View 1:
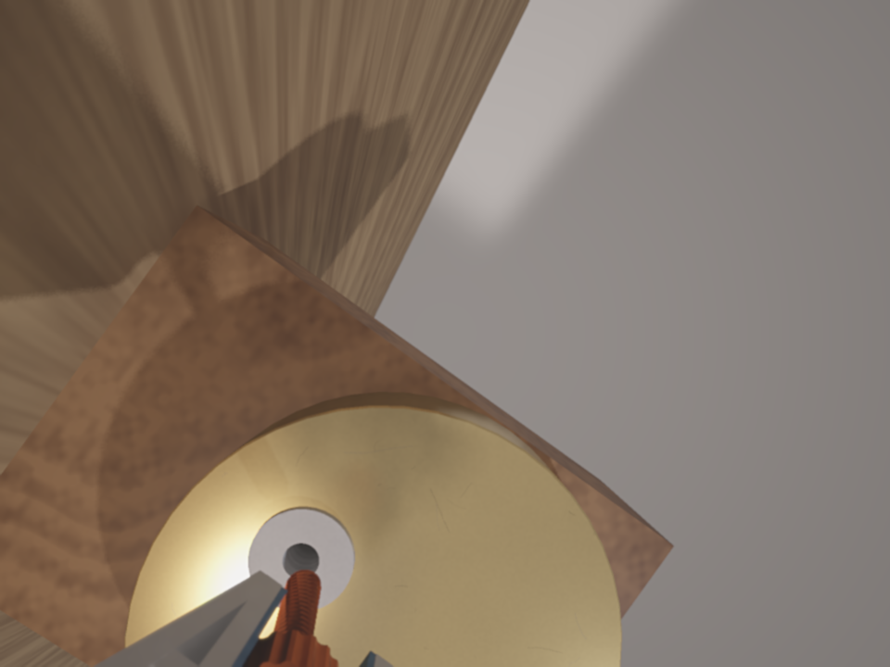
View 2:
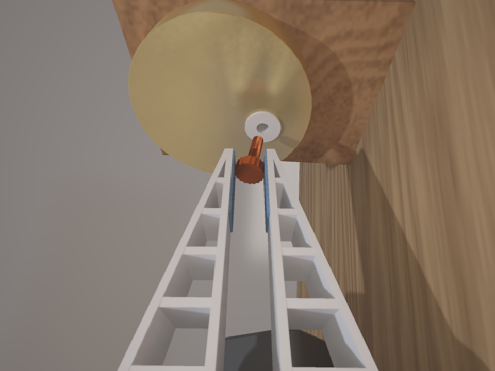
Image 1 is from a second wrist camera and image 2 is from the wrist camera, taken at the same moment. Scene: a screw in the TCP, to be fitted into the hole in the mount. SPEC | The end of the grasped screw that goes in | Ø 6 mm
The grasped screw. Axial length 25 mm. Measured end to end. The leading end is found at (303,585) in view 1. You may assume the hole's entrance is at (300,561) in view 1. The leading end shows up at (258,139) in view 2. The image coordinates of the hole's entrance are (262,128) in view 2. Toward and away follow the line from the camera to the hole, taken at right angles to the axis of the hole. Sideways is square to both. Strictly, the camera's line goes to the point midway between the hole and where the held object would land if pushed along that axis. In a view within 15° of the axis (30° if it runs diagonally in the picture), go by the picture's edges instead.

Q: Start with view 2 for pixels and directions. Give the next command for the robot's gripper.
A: Swing the screw's tail end 7 degrees right, pivoting on its leading end. Shift the screw 1.9 mm right and 1.4 mm to the near side. Then guide it straight in.
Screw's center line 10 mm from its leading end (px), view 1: (294,627)
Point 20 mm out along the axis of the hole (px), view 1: (267,632)
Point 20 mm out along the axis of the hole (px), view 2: (261,153)
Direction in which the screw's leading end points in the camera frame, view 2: [0.20, -0.75, 0.64]
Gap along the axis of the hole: 7.9 mm
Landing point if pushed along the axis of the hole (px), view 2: (259,130)
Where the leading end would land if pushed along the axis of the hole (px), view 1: (313,561)
